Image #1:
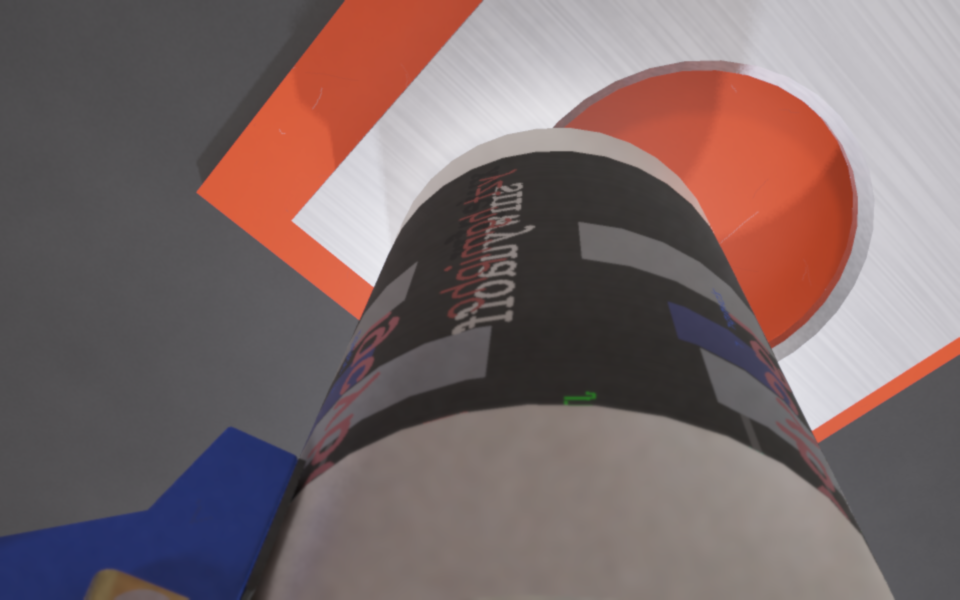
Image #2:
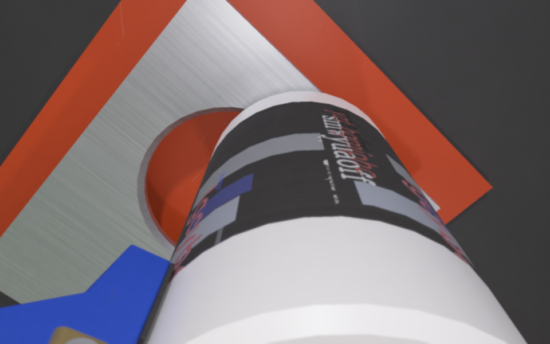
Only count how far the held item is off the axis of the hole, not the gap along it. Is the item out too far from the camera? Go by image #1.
Yes
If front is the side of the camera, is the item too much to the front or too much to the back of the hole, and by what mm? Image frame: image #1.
Too much to the back, 2.0 mm.
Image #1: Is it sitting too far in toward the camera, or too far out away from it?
Too far out away from it
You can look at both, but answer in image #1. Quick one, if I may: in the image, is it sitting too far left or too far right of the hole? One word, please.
left
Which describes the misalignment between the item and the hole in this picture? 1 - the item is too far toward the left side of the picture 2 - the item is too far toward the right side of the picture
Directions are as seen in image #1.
1
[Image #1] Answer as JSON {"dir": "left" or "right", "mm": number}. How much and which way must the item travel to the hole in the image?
{"dir": "right", "mm": 25.3}
